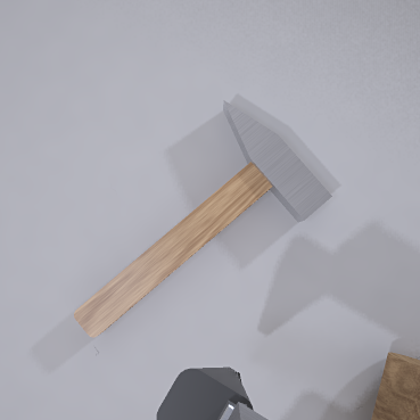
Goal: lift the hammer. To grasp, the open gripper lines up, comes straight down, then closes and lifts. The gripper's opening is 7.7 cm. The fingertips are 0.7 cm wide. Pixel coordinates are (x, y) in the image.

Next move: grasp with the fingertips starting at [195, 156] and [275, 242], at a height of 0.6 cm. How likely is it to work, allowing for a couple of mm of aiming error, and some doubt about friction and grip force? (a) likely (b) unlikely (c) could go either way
a
